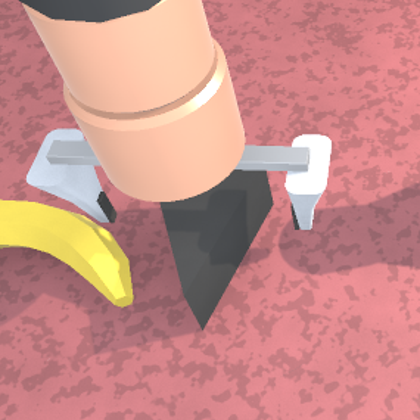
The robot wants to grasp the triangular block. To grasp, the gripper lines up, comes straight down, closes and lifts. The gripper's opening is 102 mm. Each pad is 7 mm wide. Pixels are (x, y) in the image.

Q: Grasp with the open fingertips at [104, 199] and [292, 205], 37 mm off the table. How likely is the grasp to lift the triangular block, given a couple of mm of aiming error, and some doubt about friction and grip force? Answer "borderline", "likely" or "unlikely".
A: borderline
